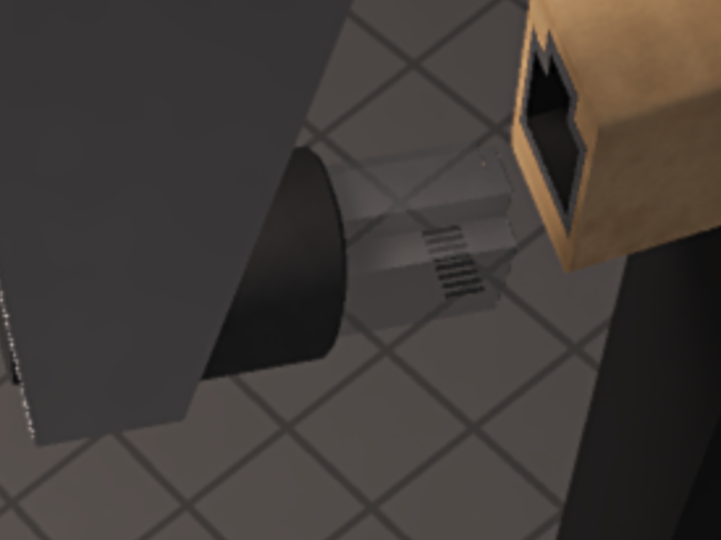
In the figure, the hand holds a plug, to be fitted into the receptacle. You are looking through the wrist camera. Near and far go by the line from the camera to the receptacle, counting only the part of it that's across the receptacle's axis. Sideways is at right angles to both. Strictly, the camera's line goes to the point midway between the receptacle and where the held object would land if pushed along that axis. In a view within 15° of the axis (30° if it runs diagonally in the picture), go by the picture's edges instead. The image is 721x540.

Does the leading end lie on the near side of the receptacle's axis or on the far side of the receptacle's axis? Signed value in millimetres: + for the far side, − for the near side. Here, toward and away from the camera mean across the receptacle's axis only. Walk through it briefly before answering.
Leading end at (487, 225), receptacle at (551, 134)
Gap along the axis ≈ 8.6 mm
Pushed straight in, it lands at (587, 193)
Its miss has a component of 29.7 px to the near side
Scale that way ≈ 4.08 px/mm
Offset = 29.7 / 4.08 = 7.3 mm
Answer: -7.3
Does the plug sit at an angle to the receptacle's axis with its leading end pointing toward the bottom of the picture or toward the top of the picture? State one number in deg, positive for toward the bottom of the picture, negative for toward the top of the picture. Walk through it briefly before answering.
Leading end at (487, 225)
20 mm back along its center line: (261, 264)
If it were straight, that would be at (260, 297)
The difference has a component of 31.1 px toward the top of the picture
At about 12.97 px/mm, that's 31.1 / 12.97 = 2.4 mm
Its rear end leans asin(2.4 / 20) = 7° that way, so its leading end points toward the bottom of the picture
Answer: +7
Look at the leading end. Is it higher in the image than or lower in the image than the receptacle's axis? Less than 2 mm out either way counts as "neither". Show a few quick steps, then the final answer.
Leading end at (487, 225), receptacle at (551, 134)
Gap along the axis ≈ 8.6 mm
Pushed straight in, it lands at (587, 193)
Its miss has a component of 68.7 px toward the bottom of the picture
Scale that way ≈ 13.1 px/mm
Offset = 68.7 / 13.1 = 5.2 mm
Answer: Lower
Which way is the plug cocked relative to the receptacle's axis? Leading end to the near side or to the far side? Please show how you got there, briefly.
If it were straight, the plug would be seen about 74° from end-on
It's seen about 67° from end-on
Its rear end leans 74 - 67 = 7° to the near side, so its leading end points to the far side
Answer: Far side
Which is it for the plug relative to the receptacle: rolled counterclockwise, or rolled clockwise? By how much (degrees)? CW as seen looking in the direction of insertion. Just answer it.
0 deg
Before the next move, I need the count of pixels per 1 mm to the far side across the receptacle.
4.0
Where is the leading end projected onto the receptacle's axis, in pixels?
(455, 165)
